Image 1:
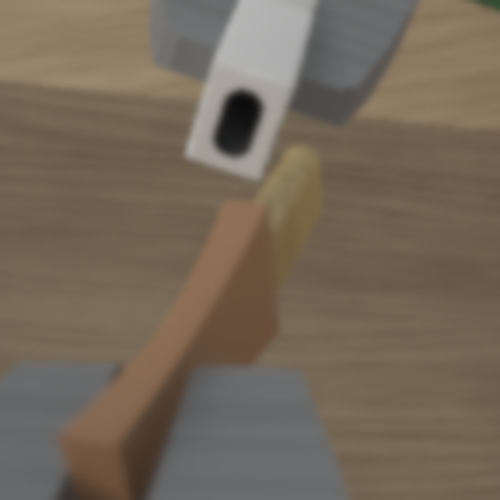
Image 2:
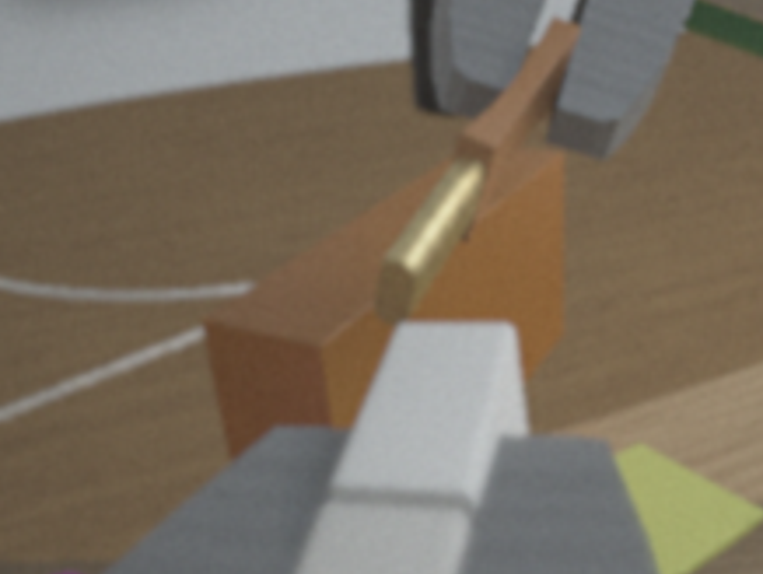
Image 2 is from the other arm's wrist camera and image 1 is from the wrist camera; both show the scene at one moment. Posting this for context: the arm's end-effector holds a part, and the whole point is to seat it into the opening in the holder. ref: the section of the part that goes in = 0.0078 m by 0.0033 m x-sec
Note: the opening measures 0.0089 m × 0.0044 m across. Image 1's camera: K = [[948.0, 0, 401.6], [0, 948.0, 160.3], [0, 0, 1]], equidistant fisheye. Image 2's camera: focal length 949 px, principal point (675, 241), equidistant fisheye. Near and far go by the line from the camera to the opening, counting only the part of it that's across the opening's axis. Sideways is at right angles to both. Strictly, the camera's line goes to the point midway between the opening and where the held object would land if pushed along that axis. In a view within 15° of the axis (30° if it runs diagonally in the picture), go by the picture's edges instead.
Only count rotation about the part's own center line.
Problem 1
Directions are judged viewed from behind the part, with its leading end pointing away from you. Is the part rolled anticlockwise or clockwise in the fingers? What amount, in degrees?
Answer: 0°
